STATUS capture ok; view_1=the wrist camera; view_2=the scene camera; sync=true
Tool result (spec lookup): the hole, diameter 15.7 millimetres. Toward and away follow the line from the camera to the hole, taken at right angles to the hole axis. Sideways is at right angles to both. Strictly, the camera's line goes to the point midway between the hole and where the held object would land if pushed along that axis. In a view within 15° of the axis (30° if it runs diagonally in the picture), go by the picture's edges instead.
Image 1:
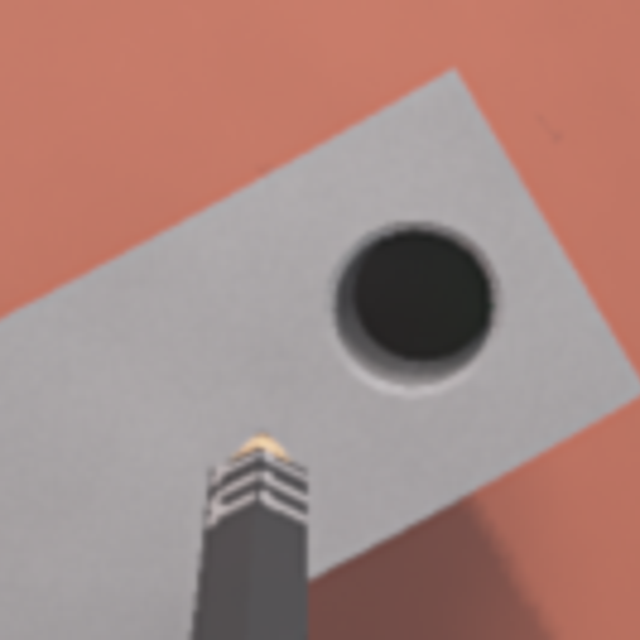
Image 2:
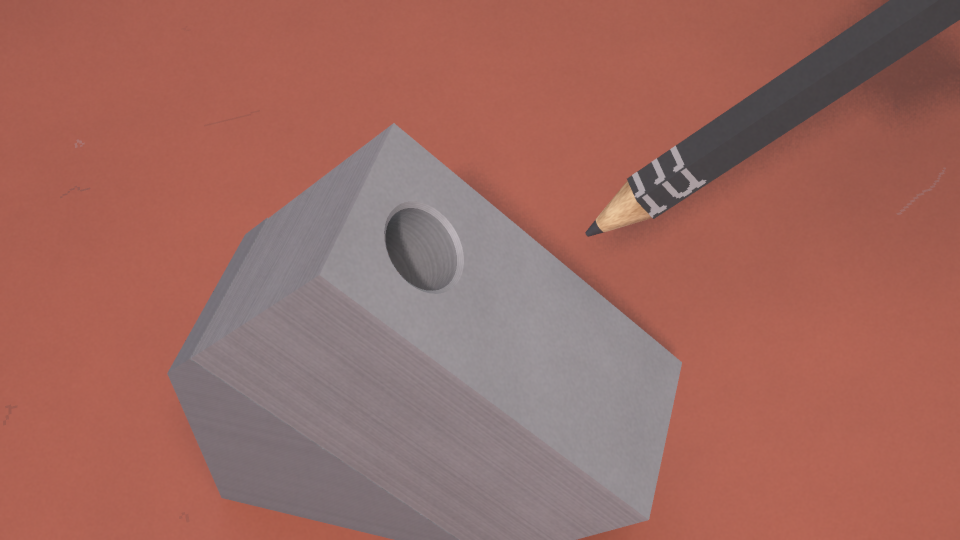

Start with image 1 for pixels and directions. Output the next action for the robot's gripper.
Swing the gripped pencil's rear end 4° left and 18° up in the image, pivoting on its leading end. Shift the gripped pencil 12 mm right and 10 mm up in the image. Then guide it straight in.
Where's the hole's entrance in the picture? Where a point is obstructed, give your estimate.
[413, 308]
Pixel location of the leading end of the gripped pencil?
[263, 436]
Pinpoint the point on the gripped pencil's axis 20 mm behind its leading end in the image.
[256, 540]
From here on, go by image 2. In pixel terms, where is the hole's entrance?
[425, 247]
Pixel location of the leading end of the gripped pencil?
[586, 234]
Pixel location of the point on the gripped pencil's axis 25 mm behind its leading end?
[710, 152]
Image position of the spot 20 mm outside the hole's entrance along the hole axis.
[497, 202]
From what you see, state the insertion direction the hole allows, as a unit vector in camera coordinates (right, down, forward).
[-0.63, 0.35, 0.69]
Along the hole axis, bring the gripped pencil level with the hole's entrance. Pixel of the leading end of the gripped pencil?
[492, 285]
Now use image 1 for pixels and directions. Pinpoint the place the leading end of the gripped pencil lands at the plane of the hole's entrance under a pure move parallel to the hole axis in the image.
[290, 408]
